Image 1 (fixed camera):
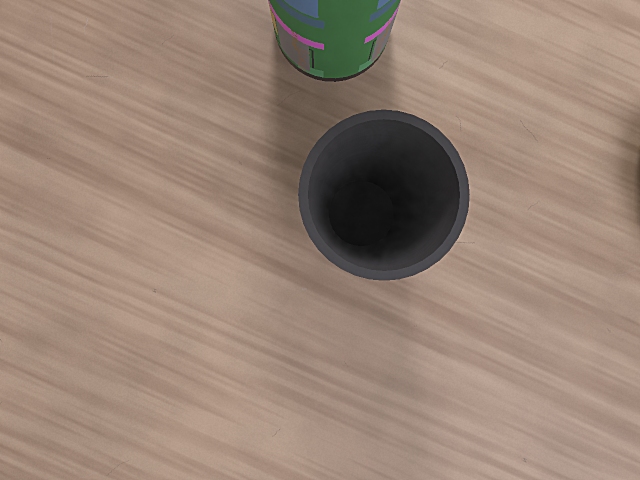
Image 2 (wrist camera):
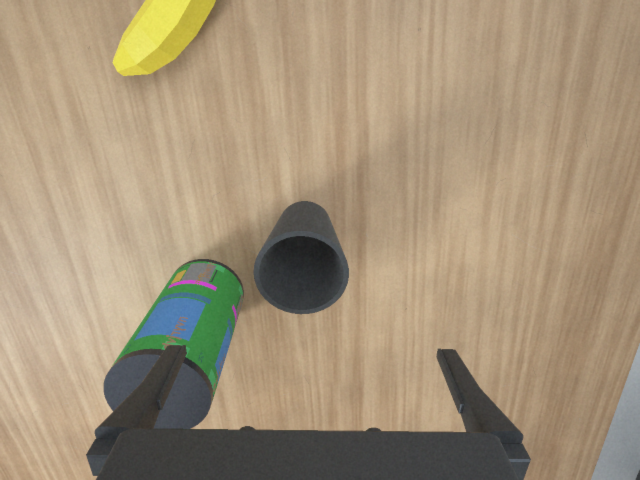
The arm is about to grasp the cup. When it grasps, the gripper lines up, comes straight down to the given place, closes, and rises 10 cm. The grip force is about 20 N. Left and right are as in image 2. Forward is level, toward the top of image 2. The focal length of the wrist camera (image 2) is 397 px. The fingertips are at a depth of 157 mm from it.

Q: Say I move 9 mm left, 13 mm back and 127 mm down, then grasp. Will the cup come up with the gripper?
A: Yes.

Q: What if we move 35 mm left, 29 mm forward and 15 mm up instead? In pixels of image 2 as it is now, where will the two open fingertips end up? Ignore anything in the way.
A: [53, 309] and [355, 314]
